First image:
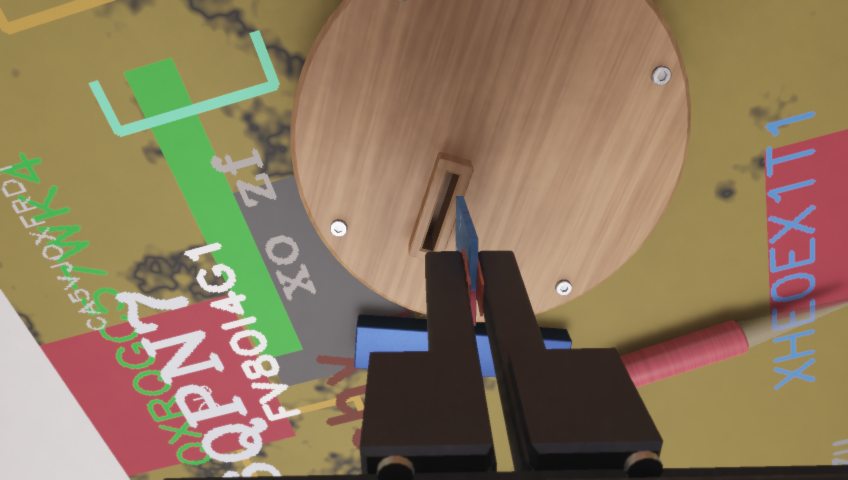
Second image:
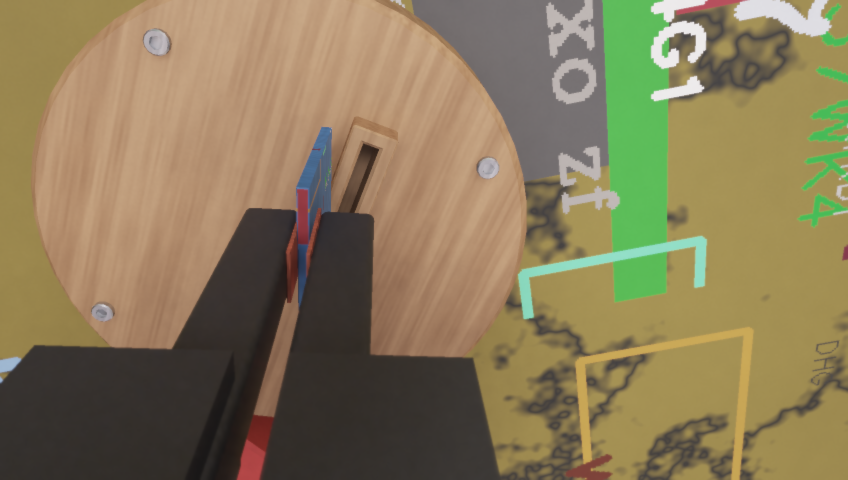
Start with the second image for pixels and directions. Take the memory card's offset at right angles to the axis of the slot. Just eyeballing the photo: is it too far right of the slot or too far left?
It's too far left.
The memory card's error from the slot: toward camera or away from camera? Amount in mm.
Toward camera, 4.3 mm.
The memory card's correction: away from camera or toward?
Away from the camera.
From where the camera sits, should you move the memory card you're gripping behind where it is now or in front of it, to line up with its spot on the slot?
Behind
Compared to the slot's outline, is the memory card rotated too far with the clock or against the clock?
against
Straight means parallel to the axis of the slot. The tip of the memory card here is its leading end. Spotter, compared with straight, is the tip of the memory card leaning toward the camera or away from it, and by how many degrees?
Toward the camera, 1.5°
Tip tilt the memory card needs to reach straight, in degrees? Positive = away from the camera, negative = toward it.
+1.5°
